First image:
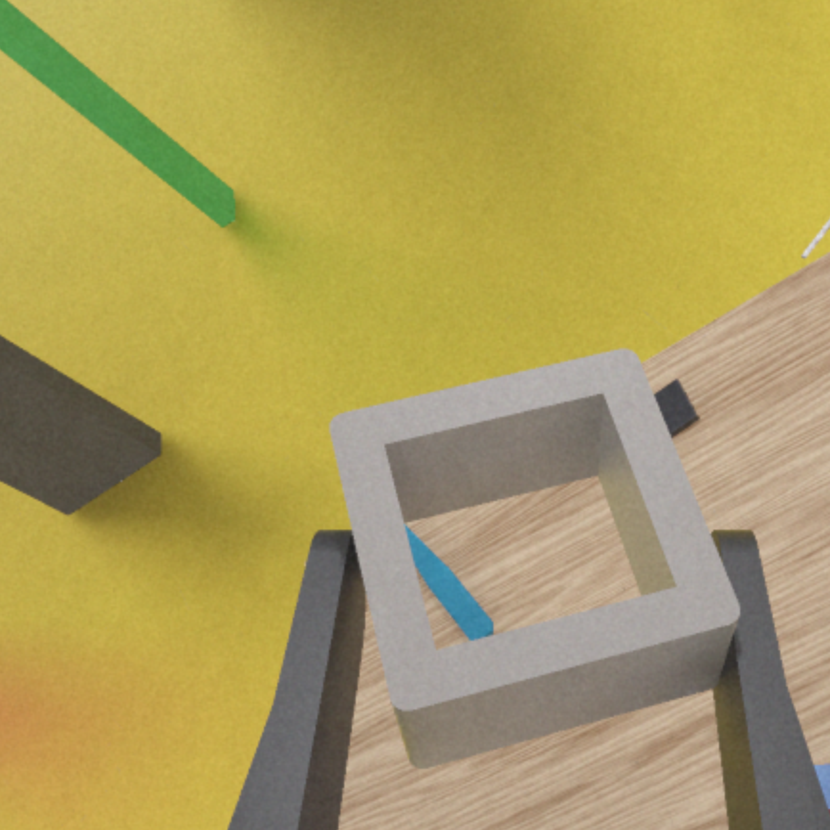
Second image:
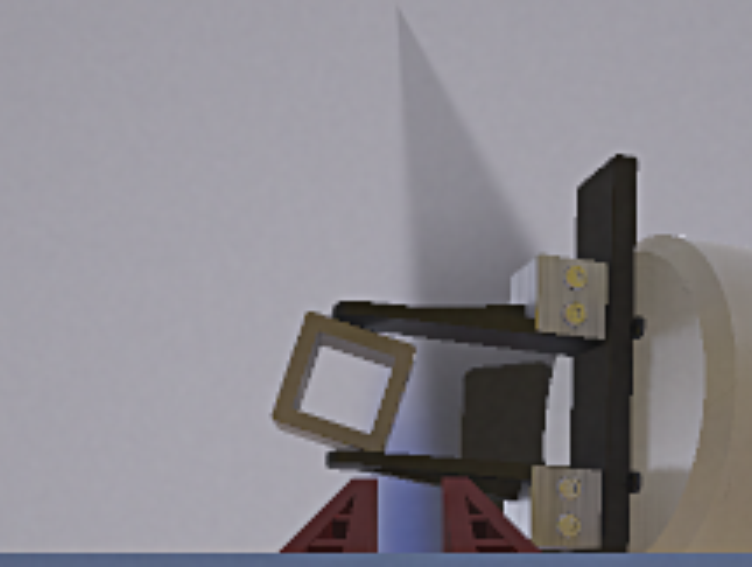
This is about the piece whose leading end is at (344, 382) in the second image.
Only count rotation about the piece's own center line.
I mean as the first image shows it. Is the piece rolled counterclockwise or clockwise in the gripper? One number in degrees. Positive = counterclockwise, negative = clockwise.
16.0

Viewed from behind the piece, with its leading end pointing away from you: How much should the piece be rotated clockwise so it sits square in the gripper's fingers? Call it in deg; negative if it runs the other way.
16.0

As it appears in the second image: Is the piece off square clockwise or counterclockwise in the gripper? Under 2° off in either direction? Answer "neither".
clockwise

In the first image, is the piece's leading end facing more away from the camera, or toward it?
away

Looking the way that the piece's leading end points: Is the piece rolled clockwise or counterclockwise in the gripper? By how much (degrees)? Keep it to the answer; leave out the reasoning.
16.0° counterclockwise
